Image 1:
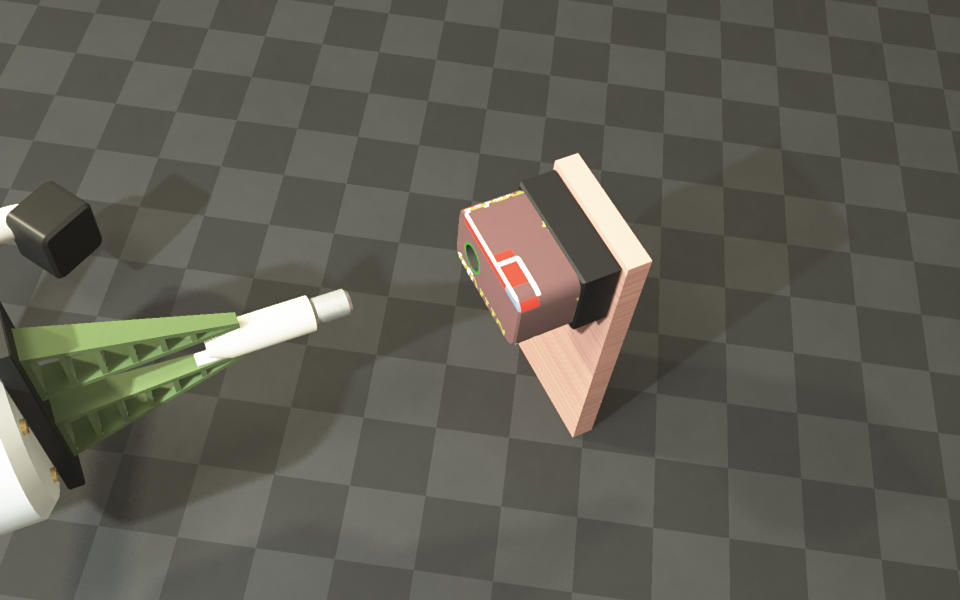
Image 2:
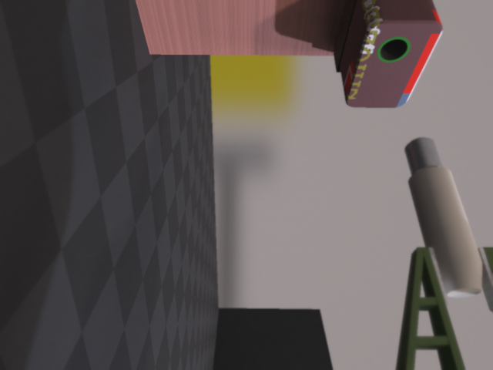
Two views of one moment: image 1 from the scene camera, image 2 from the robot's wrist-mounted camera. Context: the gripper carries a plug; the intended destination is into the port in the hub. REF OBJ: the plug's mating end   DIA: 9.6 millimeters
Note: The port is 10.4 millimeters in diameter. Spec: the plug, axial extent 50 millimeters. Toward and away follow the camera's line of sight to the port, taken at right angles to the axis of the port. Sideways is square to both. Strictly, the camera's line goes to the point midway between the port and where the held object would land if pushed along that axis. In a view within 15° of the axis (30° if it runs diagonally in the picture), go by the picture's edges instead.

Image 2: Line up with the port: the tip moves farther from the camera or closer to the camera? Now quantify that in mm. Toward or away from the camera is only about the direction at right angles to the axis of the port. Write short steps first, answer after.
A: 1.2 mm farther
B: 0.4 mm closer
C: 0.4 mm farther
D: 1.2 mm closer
Image 2: tip at (418, 143), port at (393, 50)
Image 1: tip at (349, 300), port at (472, 258)
Let g be the gap along the axis, d the offset away from image 2's camera, and s the offset to the right in image 2
s ≈ -0.1 mm
In image 2 it looks 31.6 mm out along the axis: 0.69 g + 0.73 d = 31.6
In image 1 it looks 45.0 mm out along the axis: 0.95 g - 0.26 d - 0.15 s = 45.0
Solving: g = 47.0 mm, d = -1.2 mm
=> A

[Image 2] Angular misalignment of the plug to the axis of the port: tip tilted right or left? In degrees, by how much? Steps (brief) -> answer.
Tip at (418, 143)
50 mm back along its center line: (463, 291)
If it were straight, that would be at (458, 293)
The difference has a component of 5.1 px right
At about 4.18 px/mm, that's 5.1 / 4.18 = 1.2 mm
Its tail end leans asin(1.2 / 50) = 1° that way, so its tip points left
=> Left, 1 degree

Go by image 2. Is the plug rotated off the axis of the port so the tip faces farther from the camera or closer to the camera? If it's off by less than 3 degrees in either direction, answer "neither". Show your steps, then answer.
If it were straight, the plug would be seen about 56° from end-on
It's seen about 55° from end-on
Its tail end leans 56 - 55 = 1° closer to the camera, so its tip points farther from the camera
=> neither
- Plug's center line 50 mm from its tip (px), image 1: (207, 346)
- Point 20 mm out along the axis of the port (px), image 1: (421, 276)
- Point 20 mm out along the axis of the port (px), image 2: (403, 86)
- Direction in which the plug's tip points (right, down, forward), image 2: [0.00, -0.84, 0.54]
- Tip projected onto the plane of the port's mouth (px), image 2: (393, 48)
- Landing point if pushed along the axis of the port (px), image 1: (471, 257)

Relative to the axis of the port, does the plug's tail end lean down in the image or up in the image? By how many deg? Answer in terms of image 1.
Up, 2 degrees
